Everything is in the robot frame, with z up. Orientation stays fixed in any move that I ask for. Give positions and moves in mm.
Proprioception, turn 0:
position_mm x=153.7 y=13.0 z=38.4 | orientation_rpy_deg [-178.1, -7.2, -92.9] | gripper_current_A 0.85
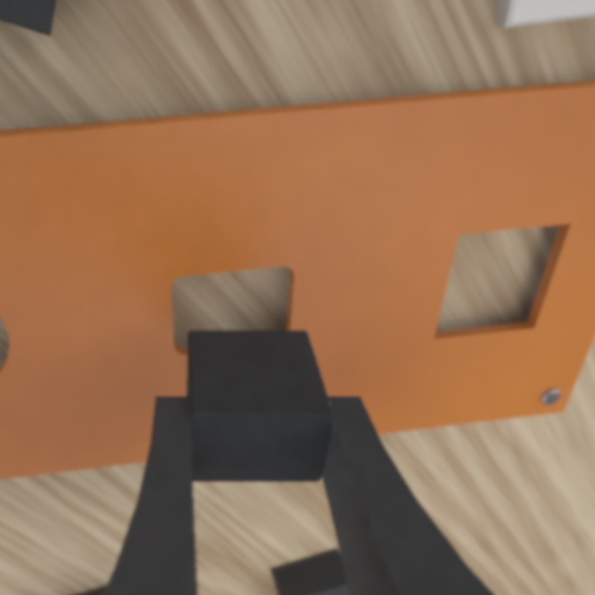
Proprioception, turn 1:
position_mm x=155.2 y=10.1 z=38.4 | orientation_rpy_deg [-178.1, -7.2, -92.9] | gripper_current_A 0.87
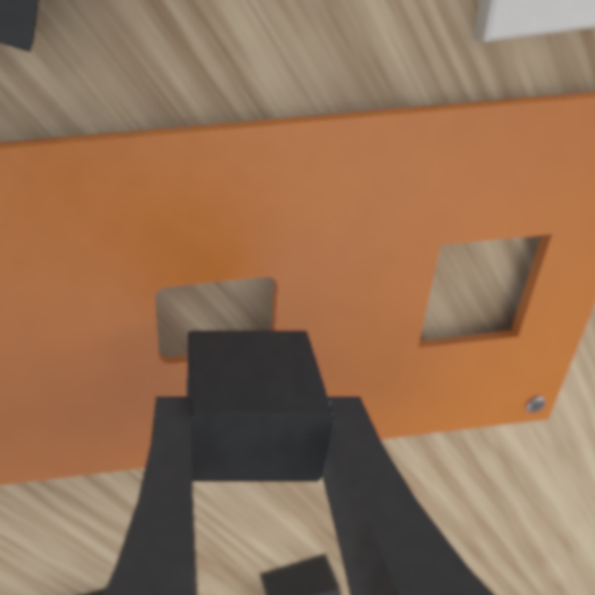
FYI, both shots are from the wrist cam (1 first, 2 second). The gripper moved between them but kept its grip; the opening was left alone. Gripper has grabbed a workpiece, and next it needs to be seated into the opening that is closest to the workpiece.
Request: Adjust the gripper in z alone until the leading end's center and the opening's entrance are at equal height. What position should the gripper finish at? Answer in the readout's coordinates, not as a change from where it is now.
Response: x=155.2 y=10.1 z=22.3
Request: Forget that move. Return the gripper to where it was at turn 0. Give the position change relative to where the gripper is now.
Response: x=-1.5 y=2.9 z=0.0
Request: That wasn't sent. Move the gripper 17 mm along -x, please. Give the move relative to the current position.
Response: x=-17.0 y=0.0 z=0.0
